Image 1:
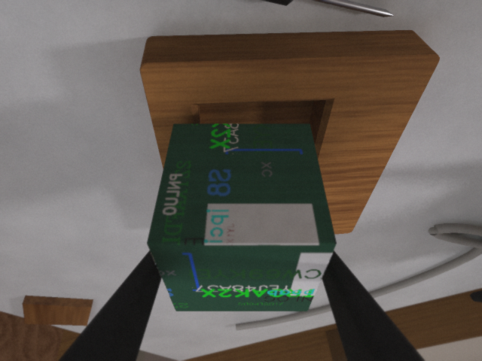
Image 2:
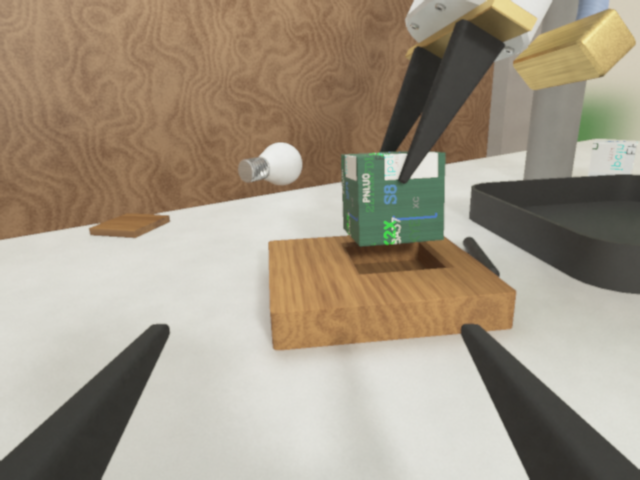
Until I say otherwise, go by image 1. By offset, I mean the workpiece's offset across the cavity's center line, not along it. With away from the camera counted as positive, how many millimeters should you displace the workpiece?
2 mm
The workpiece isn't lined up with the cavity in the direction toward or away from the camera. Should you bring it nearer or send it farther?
Farther
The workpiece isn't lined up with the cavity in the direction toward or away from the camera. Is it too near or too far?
Too near
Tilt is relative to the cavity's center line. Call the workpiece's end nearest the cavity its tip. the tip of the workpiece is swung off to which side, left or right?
right
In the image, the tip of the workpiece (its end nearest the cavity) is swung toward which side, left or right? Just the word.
right
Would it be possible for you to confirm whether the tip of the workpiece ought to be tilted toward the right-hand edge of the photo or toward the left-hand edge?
It ought to be tilted toward the left-hand edge.
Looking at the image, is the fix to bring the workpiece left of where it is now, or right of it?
The fix is to bring it right.
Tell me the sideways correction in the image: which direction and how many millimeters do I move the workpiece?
Right, 8 mm
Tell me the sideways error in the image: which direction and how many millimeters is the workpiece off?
Left, 8 mm
